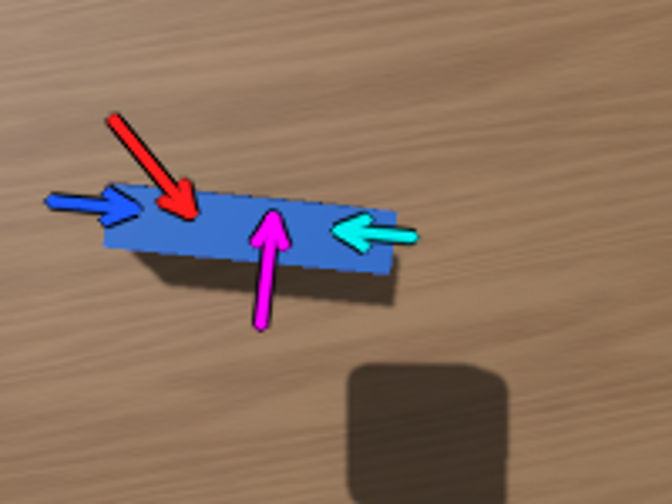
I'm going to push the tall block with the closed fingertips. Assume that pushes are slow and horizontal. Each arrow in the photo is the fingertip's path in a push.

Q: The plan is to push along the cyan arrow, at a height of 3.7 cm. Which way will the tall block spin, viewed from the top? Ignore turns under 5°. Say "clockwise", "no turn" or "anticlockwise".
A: no turn
